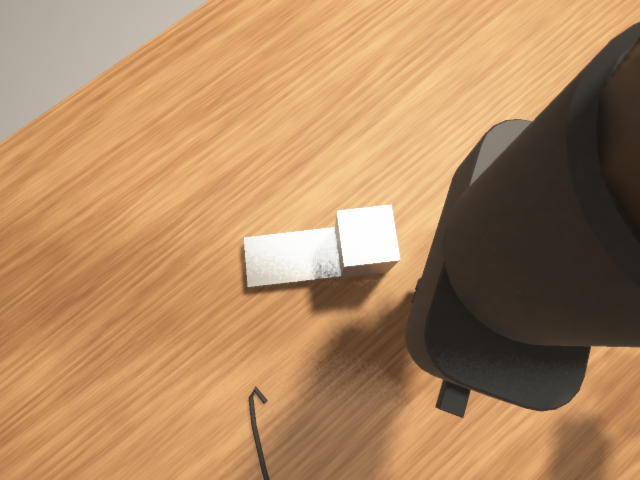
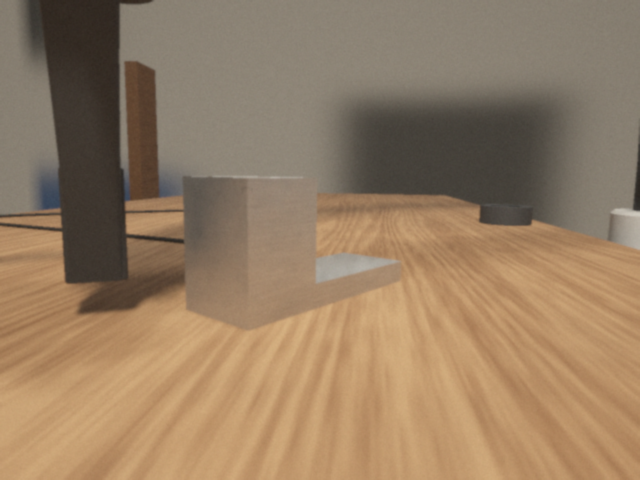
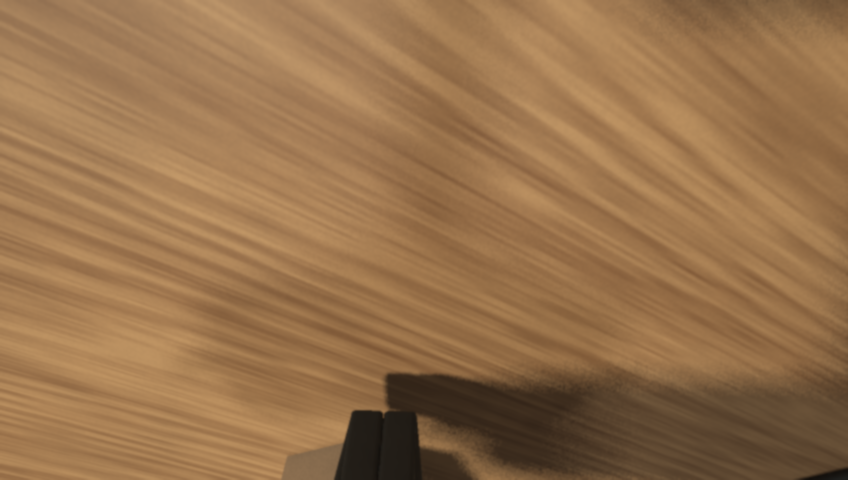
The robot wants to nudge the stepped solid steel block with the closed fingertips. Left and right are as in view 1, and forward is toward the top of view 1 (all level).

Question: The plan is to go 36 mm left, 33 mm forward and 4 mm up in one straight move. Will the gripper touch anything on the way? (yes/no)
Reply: yes
